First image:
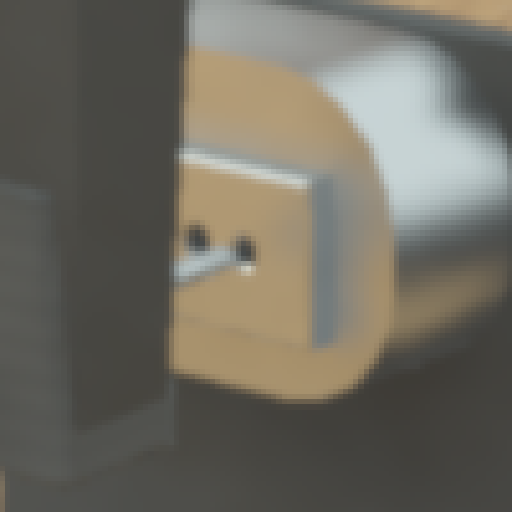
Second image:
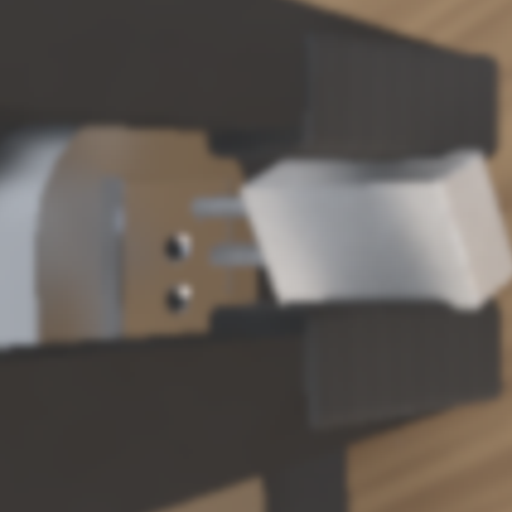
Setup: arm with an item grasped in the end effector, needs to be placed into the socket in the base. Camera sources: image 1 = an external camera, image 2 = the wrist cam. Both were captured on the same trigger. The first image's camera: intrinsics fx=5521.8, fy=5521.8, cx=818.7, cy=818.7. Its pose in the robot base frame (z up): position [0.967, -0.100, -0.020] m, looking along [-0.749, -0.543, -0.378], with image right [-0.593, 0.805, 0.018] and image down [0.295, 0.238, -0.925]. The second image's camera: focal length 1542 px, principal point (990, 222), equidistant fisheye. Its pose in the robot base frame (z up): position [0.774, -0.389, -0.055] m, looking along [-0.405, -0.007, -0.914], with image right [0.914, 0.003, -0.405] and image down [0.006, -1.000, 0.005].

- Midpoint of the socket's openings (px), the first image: (219, 246)
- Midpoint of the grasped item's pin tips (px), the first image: (204, 264)
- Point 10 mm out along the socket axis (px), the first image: (135, 273)
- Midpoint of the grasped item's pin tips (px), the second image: (208, 231)
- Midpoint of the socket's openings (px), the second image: (176, 274)
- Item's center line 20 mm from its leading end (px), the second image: (349, 230)
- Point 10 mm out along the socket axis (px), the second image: (236, 277)
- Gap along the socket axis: 6.5 mm
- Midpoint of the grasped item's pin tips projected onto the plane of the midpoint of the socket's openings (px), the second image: (170, 231)
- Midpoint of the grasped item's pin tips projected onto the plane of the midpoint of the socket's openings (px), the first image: (258, 247)
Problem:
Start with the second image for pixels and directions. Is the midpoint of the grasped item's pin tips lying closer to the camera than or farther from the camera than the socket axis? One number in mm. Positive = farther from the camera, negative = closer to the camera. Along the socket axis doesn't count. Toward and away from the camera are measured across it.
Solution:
-1.0
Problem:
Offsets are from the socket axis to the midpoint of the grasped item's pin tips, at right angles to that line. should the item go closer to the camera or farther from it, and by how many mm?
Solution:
farther from the camera, 1.0 mm
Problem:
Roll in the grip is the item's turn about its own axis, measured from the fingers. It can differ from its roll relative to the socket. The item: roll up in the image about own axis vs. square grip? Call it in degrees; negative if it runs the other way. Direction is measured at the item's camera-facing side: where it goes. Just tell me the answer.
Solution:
-25.6
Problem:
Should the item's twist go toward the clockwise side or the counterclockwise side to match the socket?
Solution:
clockwise
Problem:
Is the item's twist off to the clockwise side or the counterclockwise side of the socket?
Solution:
counterclockwise
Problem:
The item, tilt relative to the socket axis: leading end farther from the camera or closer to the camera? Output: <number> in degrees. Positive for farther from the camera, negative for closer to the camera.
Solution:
-2.4
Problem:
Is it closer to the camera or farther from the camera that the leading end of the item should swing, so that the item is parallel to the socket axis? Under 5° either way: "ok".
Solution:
ok
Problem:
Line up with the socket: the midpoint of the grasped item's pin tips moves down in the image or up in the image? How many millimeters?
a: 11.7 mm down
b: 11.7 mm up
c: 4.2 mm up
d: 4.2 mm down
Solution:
d
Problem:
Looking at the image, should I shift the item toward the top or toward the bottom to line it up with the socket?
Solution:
Shift it toward the bottom of the image.
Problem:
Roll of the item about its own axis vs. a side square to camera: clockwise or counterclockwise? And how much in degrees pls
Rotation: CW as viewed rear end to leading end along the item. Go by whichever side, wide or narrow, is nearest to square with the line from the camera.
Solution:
25.6° counterclockwise
